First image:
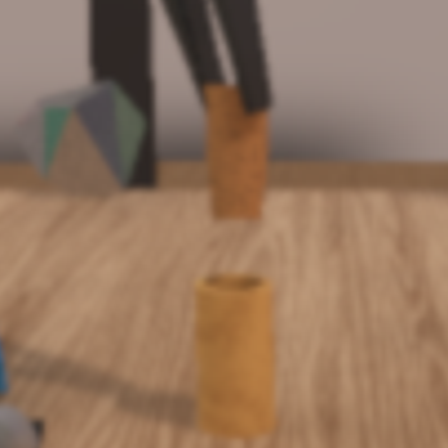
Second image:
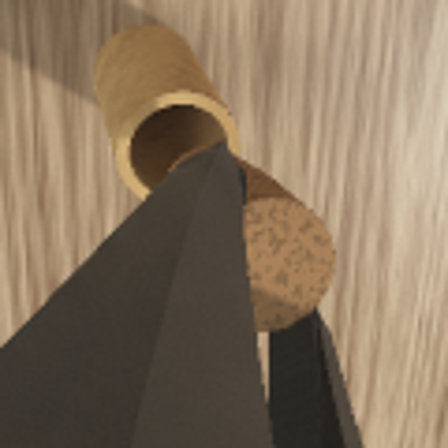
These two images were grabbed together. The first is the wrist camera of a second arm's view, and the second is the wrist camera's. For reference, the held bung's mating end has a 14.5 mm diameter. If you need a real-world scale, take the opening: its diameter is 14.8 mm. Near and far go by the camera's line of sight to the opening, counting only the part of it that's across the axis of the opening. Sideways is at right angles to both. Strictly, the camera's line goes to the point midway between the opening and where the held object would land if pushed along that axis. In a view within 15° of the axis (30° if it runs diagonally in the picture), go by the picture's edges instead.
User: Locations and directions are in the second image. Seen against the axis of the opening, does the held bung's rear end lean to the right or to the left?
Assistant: Right
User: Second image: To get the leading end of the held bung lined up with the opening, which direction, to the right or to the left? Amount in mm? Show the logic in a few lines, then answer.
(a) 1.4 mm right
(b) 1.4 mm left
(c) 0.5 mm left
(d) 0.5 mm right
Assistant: Leading end at (206, 188), opening at (178, 151)
Gap along the axis ≈ 15.0 mm
Pushed straight in, it lands at (186, 145)
Its miss has a component of 9.8 px to the right
Scale that way ≈ 6.83 px/mm
Offset = 9.8 / 6.83 = 1.4 mm
Final answer: b
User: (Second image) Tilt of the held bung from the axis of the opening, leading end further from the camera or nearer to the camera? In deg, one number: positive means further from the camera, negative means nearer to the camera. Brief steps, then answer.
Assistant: Leading end at (206, 188)
30 mm back along its center line: (265, 263)
If it were straight, that would be at (258, 301)
The difference has a component of 30.3 px nearer to the camera
At about 7.64 px/mm, that's 30.3 / 7.64 = 4.0 mm
Its rear end leans asin(4.0 / 30) = 8° that way, so its leading end points further from the camera
Final answer: +8
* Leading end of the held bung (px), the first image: (236, 218)
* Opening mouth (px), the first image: (233, 283)
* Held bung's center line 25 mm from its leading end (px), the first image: (237, 111)
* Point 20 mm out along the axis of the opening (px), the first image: (230, 198)
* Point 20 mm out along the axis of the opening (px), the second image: (204, 211)
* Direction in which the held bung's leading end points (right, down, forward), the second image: [-0.20, -0.27, 0.94]
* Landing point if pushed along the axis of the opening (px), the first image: (238, 282)
